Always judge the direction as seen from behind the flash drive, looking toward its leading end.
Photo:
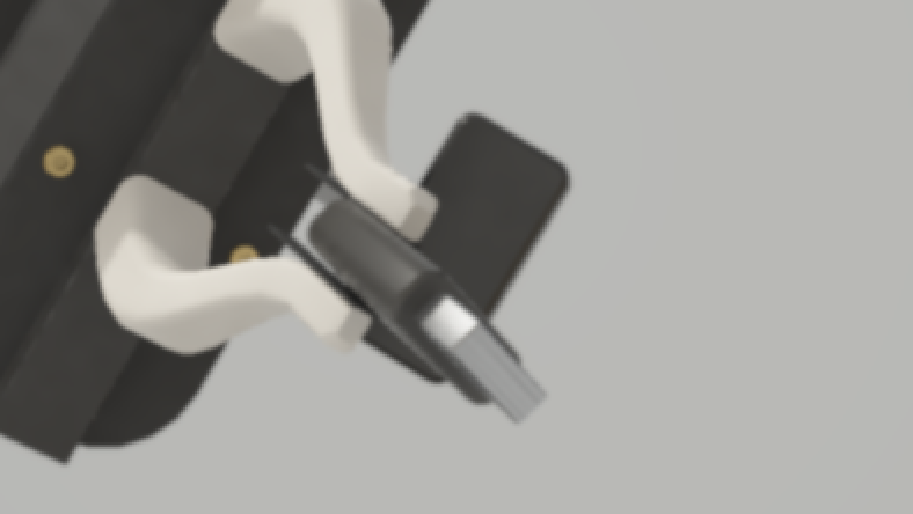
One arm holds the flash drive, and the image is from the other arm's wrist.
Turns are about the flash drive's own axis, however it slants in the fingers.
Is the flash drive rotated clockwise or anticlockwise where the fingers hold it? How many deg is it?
17 deg anticlockwise
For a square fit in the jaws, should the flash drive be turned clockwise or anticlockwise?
Clockwise
